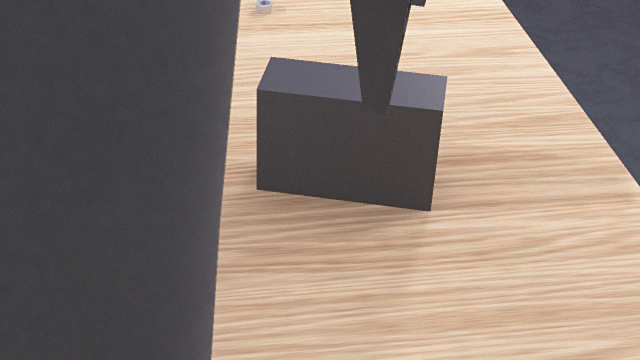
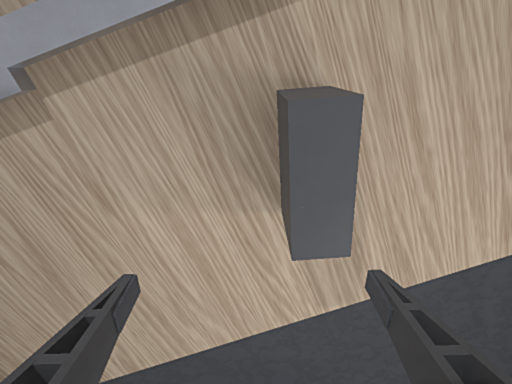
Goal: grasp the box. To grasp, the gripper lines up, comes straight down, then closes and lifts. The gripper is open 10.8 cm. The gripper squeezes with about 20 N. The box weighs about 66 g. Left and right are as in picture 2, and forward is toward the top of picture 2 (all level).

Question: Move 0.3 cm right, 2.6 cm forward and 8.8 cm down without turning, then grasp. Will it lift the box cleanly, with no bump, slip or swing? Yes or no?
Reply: No

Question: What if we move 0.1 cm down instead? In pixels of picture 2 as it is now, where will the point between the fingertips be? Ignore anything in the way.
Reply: (253, 278)

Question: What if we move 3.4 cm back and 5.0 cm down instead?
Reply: (252, 268)
